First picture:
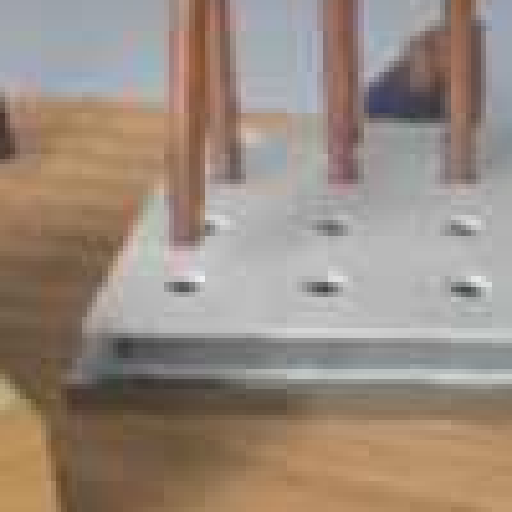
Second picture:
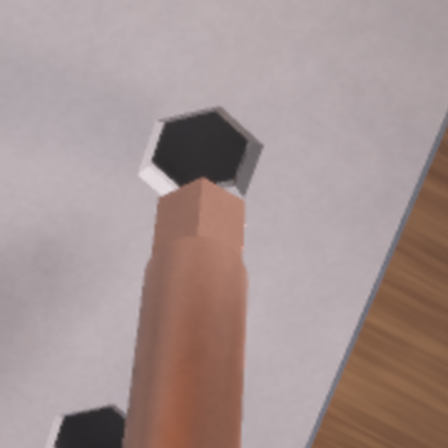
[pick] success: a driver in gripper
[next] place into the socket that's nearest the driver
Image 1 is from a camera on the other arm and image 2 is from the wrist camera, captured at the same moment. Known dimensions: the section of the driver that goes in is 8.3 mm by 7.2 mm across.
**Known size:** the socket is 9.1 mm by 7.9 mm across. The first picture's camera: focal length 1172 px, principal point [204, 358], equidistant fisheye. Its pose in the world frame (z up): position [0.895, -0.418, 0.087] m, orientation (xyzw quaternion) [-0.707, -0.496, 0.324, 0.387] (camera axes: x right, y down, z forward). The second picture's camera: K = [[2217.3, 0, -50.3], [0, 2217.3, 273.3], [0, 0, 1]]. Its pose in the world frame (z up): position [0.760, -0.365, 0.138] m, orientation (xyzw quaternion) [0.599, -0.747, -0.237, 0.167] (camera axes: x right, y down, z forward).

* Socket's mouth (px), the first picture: [185, 282]
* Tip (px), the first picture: [184, 242]
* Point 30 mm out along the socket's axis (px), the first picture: [173, 159]
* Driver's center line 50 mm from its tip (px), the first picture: [190, 26]
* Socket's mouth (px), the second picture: [200, 160]
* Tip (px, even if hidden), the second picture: [201, 218]
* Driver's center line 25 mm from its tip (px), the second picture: [186, 387]
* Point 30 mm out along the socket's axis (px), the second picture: [224, 362]
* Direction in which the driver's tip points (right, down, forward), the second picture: [0.14, -0.52, 0.84]
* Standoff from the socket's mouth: 10.2 mm
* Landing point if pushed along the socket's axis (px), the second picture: [194, 155]
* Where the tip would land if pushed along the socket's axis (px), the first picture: [187, 283]
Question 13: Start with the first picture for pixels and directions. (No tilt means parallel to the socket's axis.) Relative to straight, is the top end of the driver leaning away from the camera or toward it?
It leans 2 degrees toward the camera.
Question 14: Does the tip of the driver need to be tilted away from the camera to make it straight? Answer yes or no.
no
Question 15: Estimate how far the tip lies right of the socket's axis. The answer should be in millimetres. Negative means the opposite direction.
0.6
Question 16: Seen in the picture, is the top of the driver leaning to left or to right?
right
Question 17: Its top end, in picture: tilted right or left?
right
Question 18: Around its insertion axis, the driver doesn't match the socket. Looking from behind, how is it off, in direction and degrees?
Counter-clockwise by 15°
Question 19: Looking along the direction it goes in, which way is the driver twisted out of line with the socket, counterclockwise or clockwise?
It's twisted 15° counterclockwise out of line.
